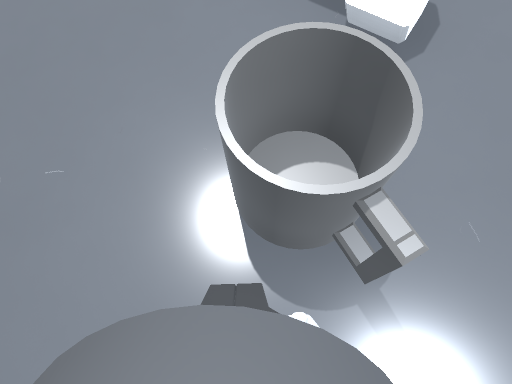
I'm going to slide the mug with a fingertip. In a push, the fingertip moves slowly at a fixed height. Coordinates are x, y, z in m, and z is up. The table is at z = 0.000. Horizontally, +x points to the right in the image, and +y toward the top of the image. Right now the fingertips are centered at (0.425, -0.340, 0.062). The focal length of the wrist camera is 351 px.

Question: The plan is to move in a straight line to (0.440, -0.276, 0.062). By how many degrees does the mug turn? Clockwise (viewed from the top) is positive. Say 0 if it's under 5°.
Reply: 19
